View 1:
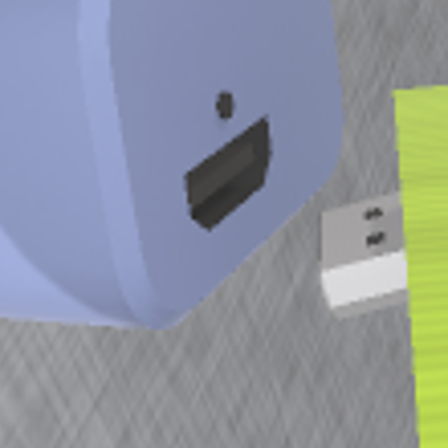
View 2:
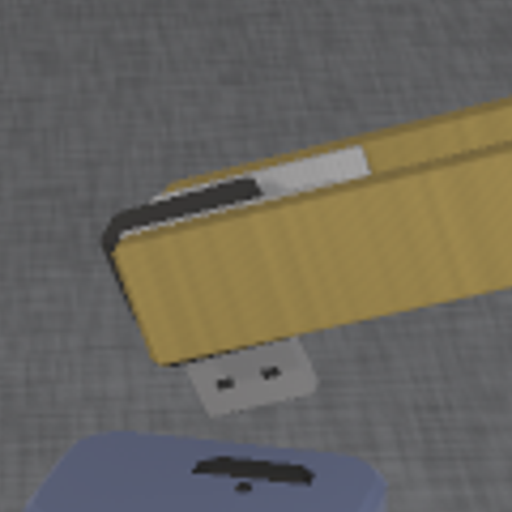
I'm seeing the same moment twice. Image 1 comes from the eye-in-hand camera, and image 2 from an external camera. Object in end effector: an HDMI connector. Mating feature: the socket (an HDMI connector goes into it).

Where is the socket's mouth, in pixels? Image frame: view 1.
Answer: (232, 175)
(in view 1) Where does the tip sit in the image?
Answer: (326, 268)
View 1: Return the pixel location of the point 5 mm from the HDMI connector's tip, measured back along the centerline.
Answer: (391, 251)
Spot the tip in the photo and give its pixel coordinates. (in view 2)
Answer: (266, 396)
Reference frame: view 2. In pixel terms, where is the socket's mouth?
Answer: (255, 469)
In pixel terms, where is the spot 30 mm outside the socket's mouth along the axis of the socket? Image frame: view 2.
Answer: (253, 236)
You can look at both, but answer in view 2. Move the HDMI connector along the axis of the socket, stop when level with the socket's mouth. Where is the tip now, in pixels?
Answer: (266, 442)
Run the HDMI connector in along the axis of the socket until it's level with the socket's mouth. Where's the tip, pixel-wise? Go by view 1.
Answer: (249, 266)
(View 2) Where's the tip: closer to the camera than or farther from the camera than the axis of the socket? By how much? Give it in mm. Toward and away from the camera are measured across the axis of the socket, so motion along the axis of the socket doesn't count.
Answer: Farther, 7 mm
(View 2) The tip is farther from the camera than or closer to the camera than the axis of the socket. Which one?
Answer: Farther
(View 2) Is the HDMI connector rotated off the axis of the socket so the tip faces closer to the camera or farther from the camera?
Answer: Farther
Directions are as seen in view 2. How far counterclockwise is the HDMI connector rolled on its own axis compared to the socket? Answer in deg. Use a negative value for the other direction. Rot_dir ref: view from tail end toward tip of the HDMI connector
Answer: -1
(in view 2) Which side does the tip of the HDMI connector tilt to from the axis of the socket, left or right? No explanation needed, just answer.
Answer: Right
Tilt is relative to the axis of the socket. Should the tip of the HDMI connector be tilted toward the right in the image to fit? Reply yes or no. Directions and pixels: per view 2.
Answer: no
